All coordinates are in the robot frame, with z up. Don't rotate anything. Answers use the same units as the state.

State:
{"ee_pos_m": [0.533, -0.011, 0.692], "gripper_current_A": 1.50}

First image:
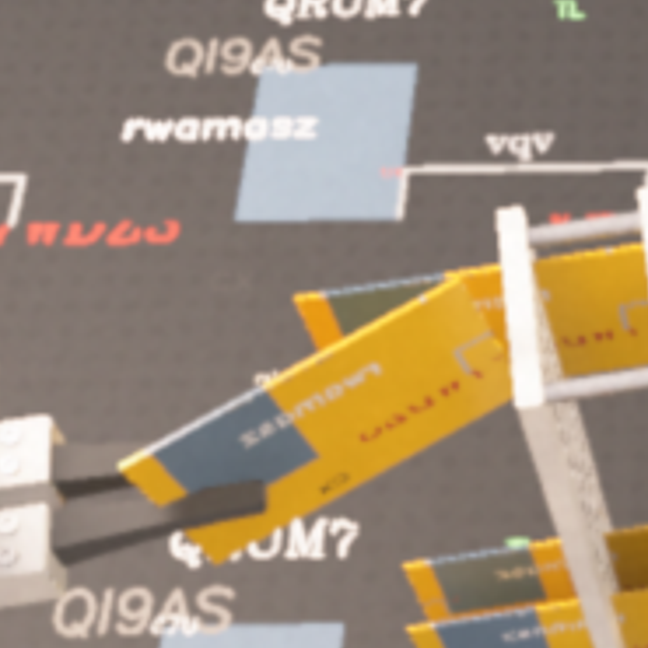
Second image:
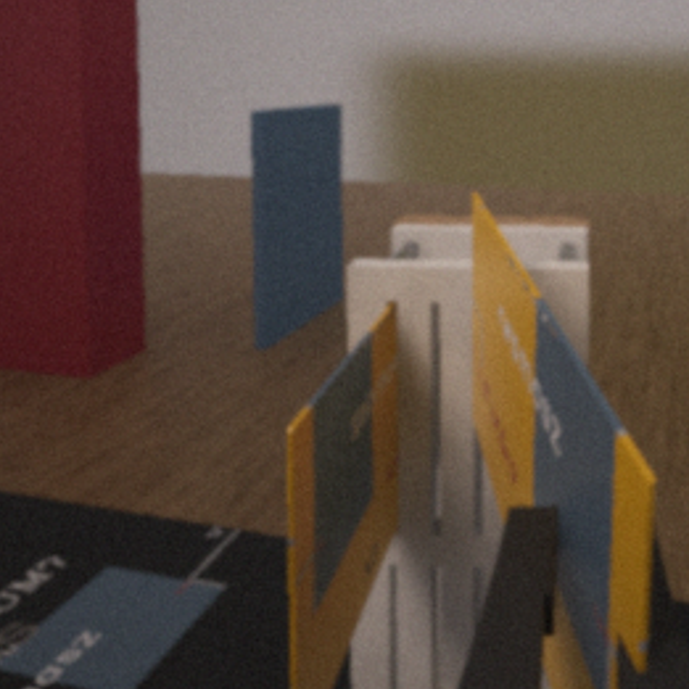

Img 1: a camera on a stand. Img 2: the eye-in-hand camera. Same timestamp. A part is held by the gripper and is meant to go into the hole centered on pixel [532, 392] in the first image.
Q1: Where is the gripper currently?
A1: [0.533, -0.011, 0.692]
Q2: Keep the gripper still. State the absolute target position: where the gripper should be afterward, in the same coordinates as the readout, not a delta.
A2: [0.533, -0.011, 0.692]
